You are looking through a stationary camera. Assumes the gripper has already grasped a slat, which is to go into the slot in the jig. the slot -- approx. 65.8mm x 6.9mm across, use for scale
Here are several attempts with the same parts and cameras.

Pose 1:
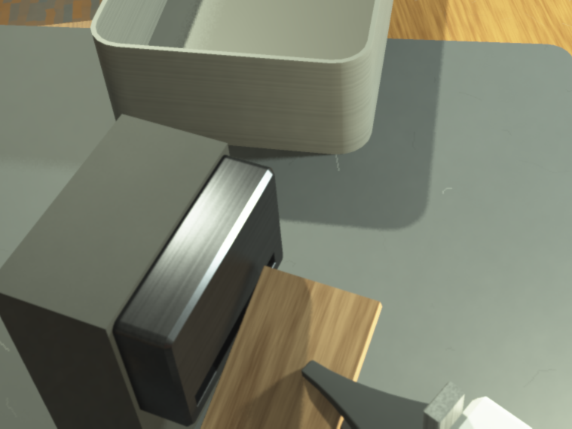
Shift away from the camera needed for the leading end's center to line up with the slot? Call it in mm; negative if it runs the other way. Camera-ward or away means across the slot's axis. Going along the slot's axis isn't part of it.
2.1
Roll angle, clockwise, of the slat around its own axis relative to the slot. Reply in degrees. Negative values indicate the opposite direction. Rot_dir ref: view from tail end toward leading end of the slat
-21
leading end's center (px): (233, 351)
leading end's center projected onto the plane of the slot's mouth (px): (227, 349)

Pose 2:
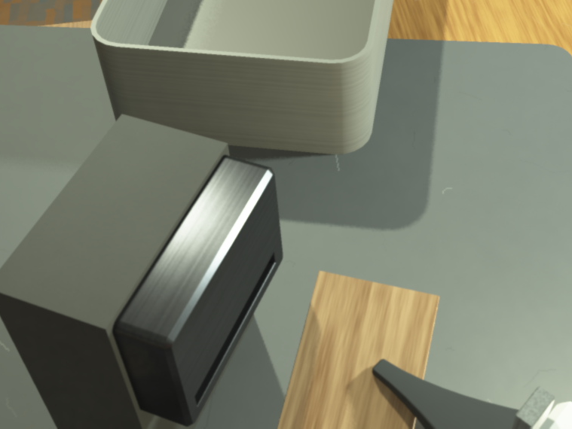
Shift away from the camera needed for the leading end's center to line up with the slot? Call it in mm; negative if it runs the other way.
-1.6
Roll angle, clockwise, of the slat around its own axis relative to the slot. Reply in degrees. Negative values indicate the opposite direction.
-14
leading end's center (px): (297, 356)
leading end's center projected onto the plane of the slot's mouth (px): (235, 335)

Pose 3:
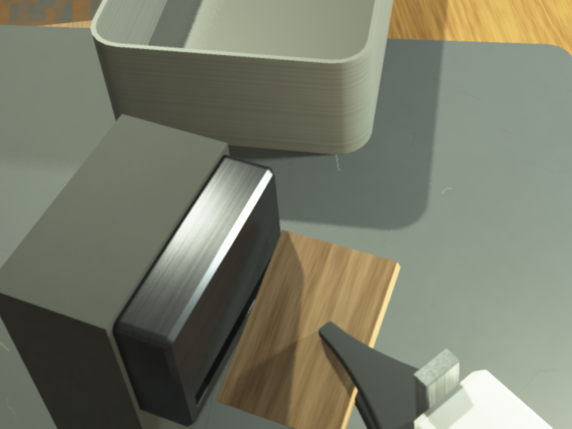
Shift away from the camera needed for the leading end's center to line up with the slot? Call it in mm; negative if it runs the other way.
3.4
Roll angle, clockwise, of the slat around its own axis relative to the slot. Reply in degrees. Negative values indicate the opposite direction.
-21
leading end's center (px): (252, 314)
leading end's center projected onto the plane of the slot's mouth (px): (239, 310)
